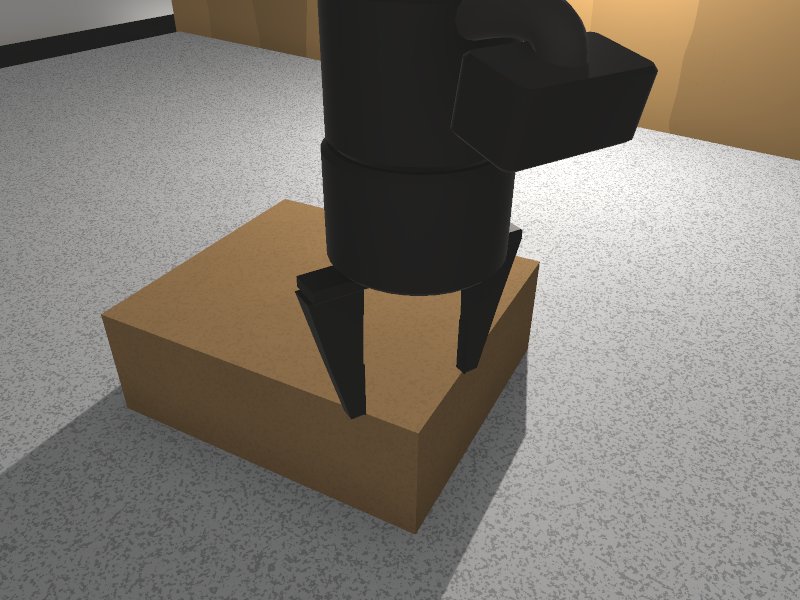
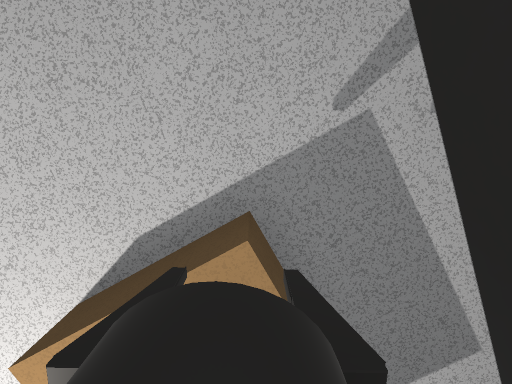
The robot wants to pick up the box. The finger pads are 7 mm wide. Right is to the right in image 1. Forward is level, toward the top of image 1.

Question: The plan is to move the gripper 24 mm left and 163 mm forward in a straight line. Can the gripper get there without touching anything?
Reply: Yes
